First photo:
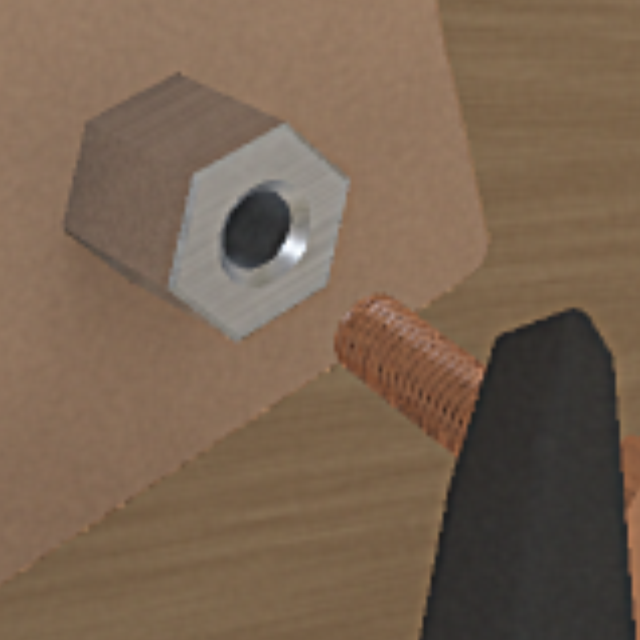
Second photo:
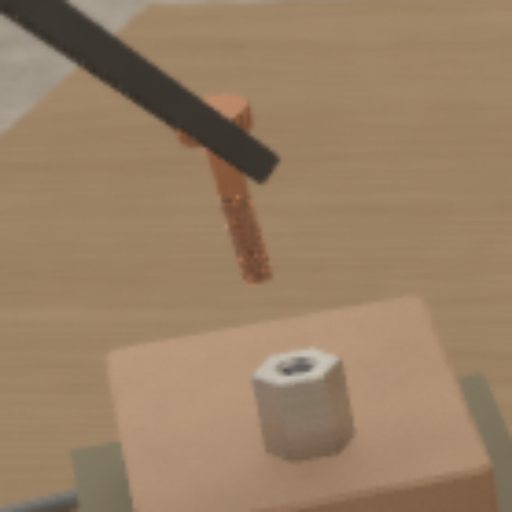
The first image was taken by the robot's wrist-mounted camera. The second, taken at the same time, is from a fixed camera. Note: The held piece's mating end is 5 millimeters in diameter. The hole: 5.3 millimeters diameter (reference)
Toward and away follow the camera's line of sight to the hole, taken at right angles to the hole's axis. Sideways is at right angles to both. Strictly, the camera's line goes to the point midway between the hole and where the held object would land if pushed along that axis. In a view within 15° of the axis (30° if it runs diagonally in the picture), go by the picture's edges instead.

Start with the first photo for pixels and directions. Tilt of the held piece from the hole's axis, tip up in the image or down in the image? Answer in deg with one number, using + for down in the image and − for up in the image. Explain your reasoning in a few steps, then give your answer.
Tip at [367, 330]
20 mm back along its center line: [565, 484]
If it were straight, that would be at [585, 448]
The difference has a component of 41.8 px down in the image
At about 19.45 px/mm, that's 41.8 / 19.45 = 2.1 mm
Its back end leans asin(2.1 / 20) = 6° that way, so its tip points up in the image
Answer: -6

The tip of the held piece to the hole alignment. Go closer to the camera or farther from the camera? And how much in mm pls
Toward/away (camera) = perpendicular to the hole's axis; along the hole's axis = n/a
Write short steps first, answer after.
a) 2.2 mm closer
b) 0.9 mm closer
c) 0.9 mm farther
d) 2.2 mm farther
The first photo: tip at [367, 330], hole at [265, 233]
The second photo: tip at [258, 278], hole at [296, 365]
Let g be the gap along the axis, d the offset away from the first photo's camera, and s the offset downward in the first photo
s ≈ 2.3 mm
In the first photo it looks 8.2 mm out along the axis: 0.63 g + 0.77 d - 0.01 s = 8.2
In the second photo it looks 14.7 mm out along the axis: 0.93 g - 0.28 d - 0.25 s = 14.7
Solving: g = 15.8 mm, d = -2.2 mm
Answer: d

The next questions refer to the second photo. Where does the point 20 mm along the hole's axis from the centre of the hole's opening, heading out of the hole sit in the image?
[274, 250]

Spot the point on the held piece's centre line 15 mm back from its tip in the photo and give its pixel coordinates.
[234, 193]

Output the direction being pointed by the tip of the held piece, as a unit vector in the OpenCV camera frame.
[0.15, 0.82, 0.55]

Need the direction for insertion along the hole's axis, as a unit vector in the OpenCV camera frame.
[0.08, 0.87, 0.48]

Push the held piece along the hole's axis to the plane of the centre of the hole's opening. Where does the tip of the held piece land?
[276, 368]

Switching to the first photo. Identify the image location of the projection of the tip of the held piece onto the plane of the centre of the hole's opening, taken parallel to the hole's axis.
[223, 253]

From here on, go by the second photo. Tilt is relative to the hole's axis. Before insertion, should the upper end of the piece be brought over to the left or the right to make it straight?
right

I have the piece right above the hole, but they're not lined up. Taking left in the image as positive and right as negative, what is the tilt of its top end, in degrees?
5°
